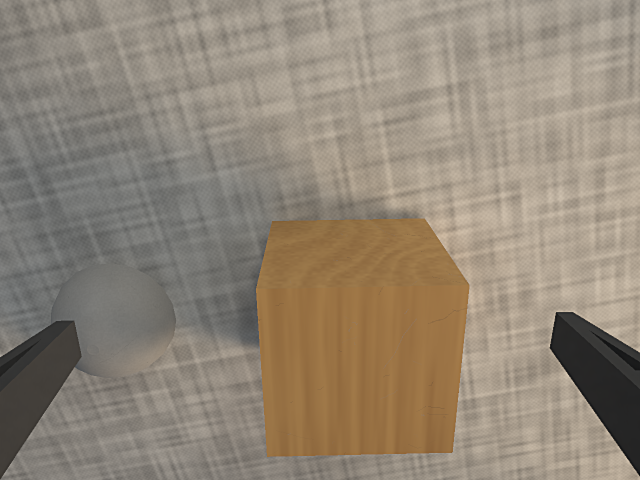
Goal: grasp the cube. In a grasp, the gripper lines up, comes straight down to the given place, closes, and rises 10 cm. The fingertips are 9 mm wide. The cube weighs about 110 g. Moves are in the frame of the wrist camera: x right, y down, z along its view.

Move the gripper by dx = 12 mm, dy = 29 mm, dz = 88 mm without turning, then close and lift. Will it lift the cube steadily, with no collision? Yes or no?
Yes

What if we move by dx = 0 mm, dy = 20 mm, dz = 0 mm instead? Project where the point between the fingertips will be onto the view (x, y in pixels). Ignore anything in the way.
[316, 432]

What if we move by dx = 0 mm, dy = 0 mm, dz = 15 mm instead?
[316, 322]

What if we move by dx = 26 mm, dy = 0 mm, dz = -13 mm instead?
[457, 347]

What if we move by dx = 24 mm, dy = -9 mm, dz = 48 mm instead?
[395, 276]
